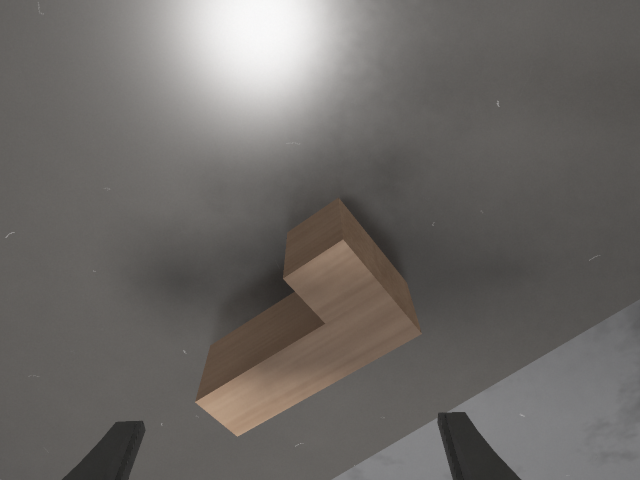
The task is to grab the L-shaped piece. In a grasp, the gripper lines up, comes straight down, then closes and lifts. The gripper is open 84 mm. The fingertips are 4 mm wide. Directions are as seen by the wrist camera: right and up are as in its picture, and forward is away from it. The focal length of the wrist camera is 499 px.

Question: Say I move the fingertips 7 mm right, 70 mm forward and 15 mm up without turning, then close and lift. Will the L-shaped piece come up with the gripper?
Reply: Yes

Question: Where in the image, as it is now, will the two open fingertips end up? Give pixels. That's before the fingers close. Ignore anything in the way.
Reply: (217, 328) and (414, 323)

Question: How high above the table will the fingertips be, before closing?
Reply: 7 mm
